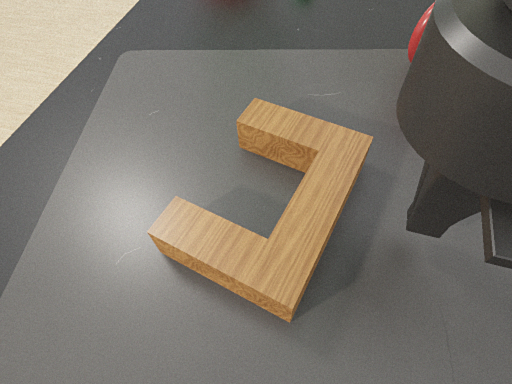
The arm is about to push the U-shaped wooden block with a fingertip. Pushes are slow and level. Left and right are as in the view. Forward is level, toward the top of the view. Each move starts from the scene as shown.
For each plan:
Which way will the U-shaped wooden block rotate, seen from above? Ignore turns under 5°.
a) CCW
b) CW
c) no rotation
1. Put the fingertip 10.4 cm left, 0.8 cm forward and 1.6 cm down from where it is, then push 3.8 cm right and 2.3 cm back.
a
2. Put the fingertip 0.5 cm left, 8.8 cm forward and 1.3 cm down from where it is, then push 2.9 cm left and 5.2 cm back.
b
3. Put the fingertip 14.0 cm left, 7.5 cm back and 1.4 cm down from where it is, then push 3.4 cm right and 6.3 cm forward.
c
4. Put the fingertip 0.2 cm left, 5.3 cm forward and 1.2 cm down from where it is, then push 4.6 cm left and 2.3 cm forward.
a
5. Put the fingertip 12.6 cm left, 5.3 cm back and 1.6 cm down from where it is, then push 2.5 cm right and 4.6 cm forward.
c
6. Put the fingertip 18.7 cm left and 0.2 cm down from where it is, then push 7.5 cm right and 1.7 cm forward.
a
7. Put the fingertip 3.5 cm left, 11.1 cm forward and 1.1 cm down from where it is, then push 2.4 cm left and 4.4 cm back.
c
